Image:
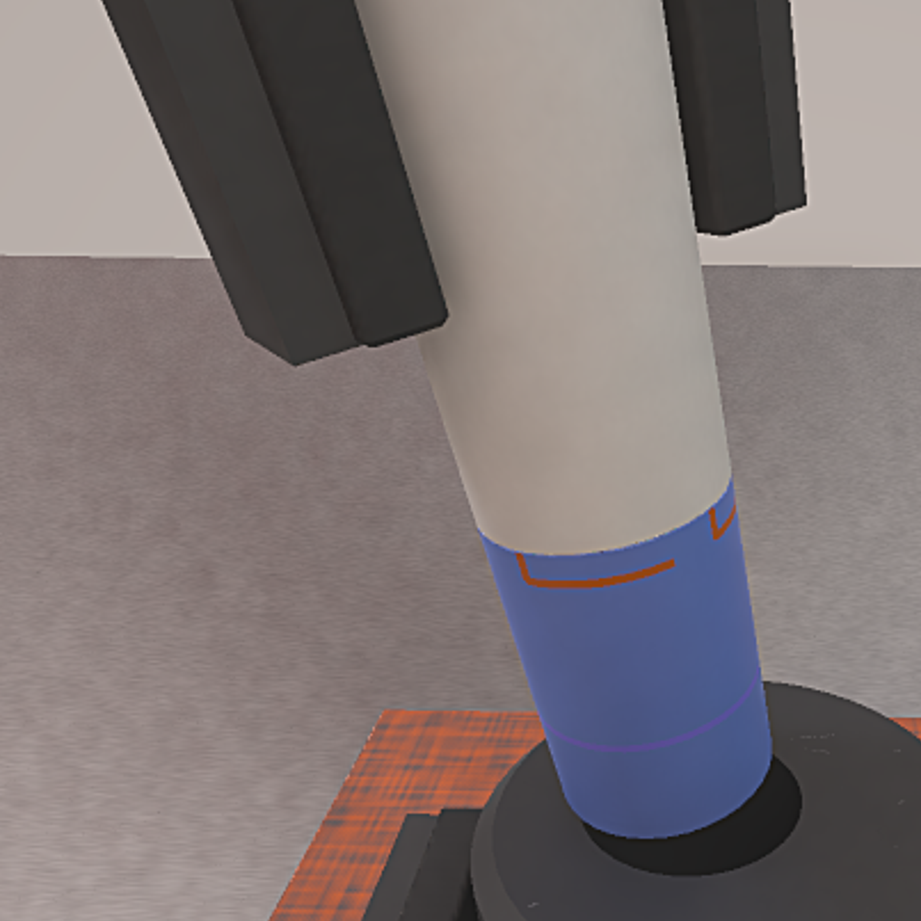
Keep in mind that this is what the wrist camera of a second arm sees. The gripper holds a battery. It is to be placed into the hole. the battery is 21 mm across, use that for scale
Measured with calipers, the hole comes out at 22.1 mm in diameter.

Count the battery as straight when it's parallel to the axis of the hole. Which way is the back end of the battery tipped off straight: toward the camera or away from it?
The back end is tipped toward the camera.
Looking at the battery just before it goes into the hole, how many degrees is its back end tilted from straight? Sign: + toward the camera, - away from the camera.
+5°
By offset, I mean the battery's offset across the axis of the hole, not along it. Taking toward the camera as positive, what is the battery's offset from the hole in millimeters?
-1.9 mm
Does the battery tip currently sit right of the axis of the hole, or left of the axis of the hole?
Left
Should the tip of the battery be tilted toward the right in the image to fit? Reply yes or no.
no
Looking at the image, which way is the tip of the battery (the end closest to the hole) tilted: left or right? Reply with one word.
right
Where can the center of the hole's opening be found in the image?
[691, 797]
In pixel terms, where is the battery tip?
[667, 761]
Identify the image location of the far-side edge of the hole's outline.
[689, 733]
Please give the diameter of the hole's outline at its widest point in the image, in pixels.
222
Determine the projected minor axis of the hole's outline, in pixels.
143
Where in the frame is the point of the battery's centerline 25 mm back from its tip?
[617, 544]
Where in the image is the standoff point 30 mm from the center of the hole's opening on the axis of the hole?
[686, 517]
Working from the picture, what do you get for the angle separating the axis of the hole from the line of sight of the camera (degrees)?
51
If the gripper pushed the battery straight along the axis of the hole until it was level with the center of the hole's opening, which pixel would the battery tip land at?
[668, 786]
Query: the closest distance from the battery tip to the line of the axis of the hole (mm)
3.0
